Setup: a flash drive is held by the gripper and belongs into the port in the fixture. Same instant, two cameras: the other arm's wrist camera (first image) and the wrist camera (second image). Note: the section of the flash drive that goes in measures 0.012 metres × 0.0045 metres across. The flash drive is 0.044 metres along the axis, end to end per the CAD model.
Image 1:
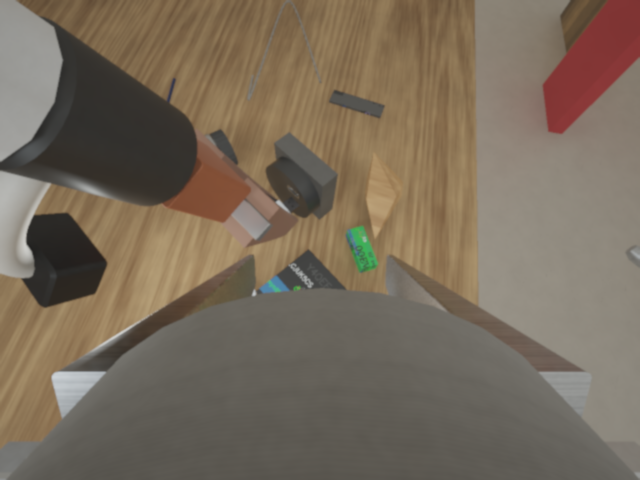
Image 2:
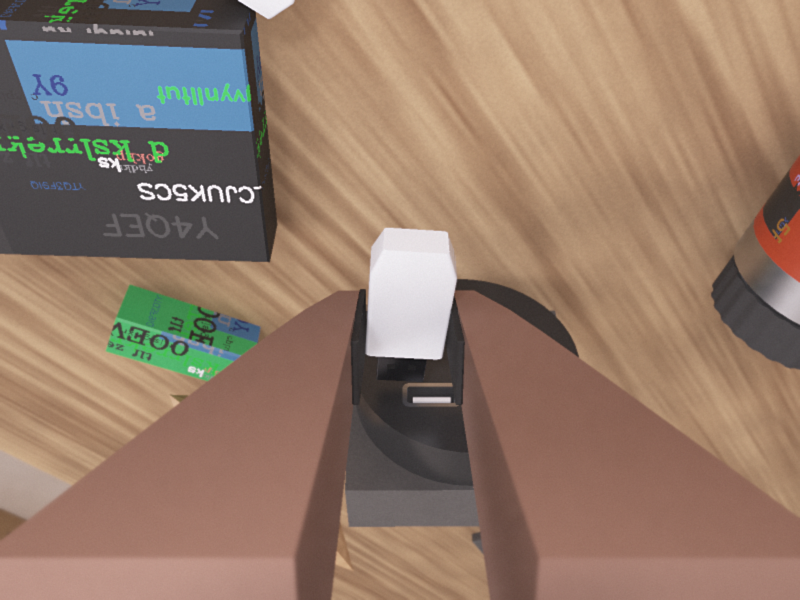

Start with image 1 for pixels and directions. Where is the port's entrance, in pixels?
[293, 191]
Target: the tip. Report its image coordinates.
[295, 202]
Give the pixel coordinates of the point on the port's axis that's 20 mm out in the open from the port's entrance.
[276, 204]
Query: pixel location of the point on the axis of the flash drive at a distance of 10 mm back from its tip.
[287, 208]
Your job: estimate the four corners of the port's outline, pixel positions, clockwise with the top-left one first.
[288, 186], [297, 194], [297, 197], [288, 189]
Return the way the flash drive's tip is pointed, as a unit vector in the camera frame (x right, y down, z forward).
[0.77, -0.57, 0.29]
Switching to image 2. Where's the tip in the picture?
[399, 374]
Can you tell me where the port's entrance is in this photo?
[431, 394]
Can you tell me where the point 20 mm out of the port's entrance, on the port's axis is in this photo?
[434, 342]
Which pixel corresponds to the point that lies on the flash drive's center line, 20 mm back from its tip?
[406, 320]
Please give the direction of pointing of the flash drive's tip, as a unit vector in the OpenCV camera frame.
[-0.08, 0.71, 0.69]
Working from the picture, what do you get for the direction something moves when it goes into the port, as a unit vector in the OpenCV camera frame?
[0.00, 0.71, 0.70]
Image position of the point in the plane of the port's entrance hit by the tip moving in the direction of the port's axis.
[399, 385]
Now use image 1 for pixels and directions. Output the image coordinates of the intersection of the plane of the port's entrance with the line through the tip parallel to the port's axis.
[299, 199]
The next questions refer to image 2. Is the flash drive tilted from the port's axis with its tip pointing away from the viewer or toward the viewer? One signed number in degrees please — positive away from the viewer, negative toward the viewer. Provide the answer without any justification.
-0.4
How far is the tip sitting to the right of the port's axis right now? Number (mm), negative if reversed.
-8.3
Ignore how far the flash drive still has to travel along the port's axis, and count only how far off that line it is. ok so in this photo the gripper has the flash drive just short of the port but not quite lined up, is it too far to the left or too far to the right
too far to the left
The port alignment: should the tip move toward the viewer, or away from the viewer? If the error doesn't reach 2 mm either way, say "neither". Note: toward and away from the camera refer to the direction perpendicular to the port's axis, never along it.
toward
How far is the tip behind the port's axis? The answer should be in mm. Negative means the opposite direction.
2.7
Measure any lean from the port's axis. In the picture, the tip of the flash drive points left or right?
left
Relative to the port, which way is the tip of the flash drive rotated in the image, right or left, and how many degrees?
Left, 4.5 degrees
